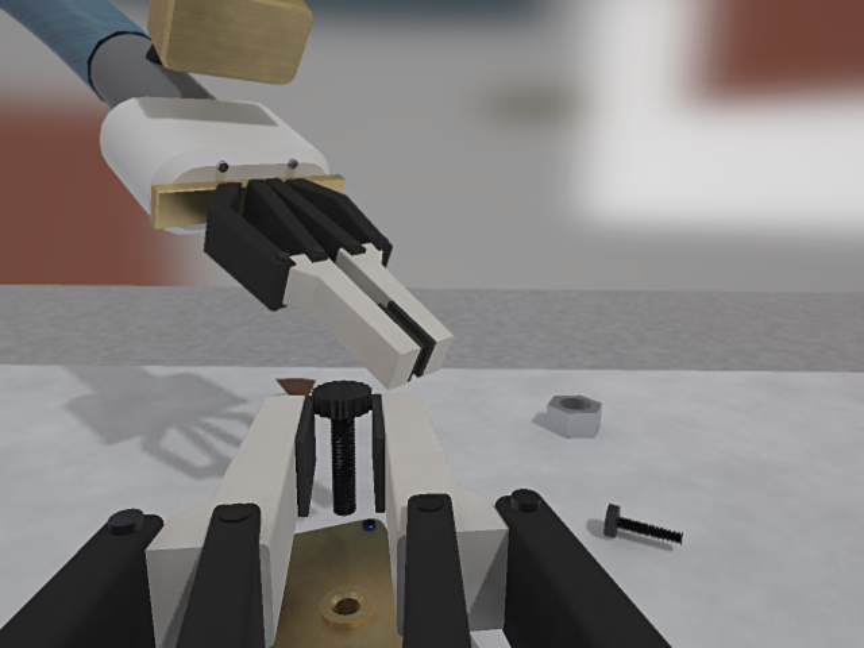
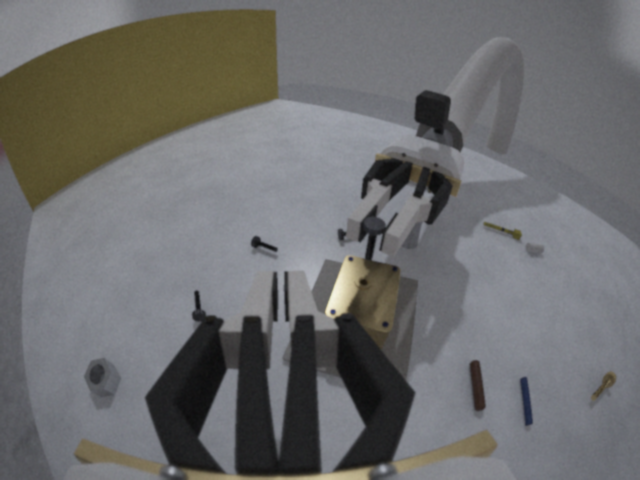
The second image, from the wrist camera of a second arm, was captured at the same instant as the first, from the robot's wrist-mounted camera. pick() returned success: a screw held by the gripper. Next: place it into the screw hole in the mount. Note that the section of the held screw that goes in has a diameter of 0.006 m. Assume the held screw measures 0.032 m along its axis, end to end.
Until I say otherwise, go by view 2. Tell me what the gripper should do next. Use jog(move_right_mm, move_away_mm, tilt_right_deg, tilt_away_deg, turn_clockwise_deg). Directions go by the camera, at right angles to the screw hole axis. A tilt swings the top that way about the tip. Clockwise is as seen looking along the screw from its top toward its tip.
jog(0.1, 0.1, 0, 0, 0)
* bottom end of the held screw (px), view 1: [344, 510]
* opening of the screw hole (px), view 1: [347, 603]
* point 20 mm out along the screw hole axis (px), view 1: [345, 535]
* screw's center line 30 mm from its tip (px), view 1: [342, 397]
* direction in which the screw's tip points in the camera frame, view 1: [-0.02, 0.97, 0.23]
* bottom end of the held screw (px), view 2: [368, 257]
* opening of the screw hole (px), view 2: [363, 281]
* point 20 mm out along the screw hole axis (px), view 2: [367, 264]
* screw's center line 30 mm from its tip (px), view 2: [374, 225]
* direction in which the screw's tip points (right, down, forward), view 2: [-0.01, 0.74, 0.67]
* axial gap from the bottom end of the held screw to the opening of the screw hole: 27 mm
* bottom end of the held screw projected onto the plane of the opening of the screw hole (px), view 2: [363, 281]
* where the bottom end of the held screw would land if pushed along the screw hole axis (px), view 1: [347, 602]
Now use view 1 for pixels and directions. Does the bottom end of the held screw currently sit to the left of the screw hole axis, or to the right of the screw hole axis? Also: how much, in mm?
0 mm
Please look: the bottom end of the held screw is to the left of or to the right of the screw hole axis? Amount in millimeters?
0 mm
